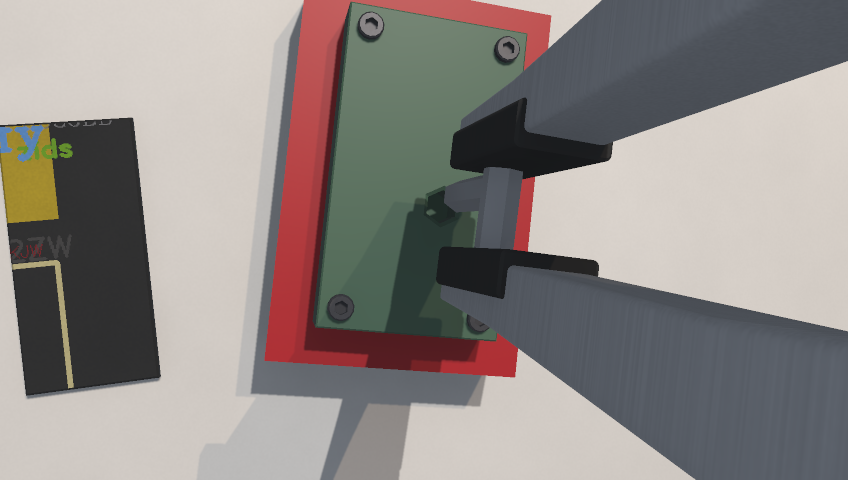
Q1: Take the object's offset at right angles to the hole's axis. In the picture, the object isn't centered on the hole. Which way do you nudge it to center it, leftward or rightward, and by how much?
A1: Leftward, 3.1 mm
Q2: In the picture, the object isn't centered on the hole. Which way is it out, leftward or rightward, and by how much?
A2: Rightward, 3.1 mm
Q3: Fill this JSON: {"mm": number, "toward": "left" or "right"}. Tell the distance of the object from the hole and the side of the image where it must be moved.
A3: {"mm": 3.1, "toward": "left"}
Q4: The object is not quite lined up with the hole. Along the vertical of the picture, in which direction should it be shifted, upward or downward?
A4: Downward
